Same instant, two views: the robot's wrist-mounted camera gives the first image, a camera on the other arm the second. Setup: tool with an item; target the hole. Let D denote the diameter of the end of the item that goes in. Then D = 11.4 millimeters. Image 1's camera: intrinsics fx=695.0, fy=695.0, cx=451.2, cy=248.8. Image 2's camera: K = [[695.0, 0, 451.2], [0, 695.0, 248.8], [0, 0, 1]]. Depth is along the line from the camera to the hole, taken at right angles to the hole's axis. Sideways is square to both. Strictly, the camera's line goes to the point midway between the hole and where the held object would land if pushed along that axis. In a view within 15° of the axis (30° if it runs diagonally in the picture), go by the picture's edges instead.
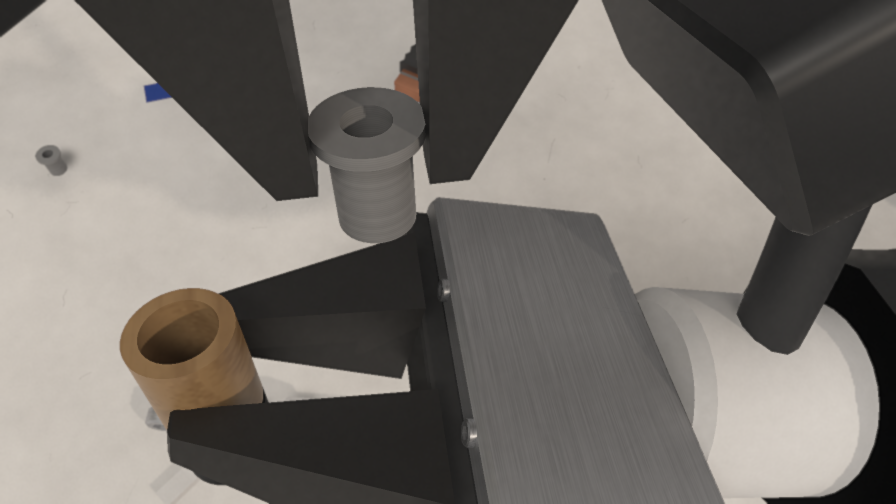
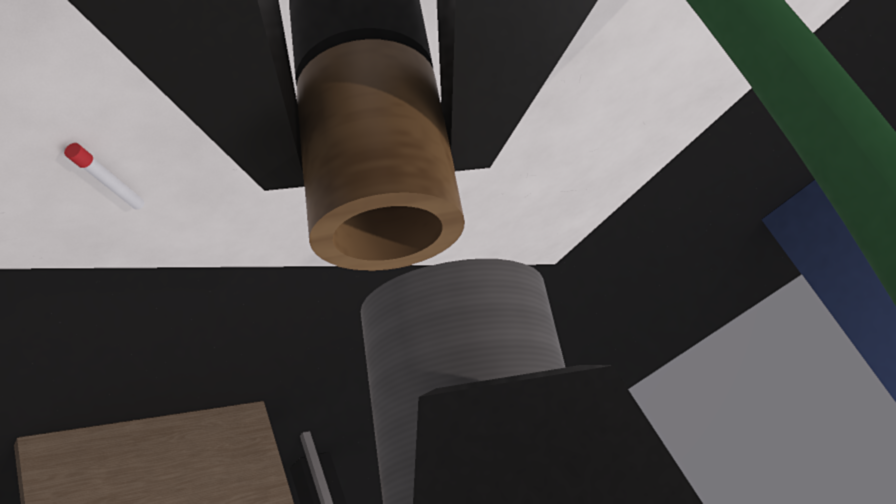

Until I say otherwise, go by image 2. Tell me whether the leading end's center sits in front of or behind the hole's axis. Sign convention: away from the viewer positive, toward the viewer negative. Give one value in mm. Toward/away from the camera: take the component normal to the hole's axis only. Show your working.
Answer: Image 2: leading end at (453, 301), hole at (388, 235)
Image 1: leading end at (377, 215), hole at (178, 331)
Let g be the gap along the axis, d the offset away from image 2's camera, and s the offset to the right in image 2
s ≈ 4.4 mm
In image 2 it looks 4.6 mm out along the axis: 0.88 g + 0.48 d - 0.01 s = 4.6
In image 1 it looks 31.2 mm across the axis (right is positive): -0.92 d - 0.39 s = 31.2
Solving: g = 24.8 mm, d = -35.8 mm
=> -35.8
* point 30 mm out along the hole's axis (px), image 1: (114, 201)
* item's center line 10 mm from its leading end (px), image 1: (371, 162)
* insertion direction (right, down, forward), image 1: [0.01, 0.68, 0.73]
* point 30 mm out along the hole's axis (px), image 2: (424, 486)
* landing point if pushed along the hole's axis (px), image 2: (399, 9)
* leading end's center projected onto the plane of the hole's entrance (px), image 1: (389, 318)
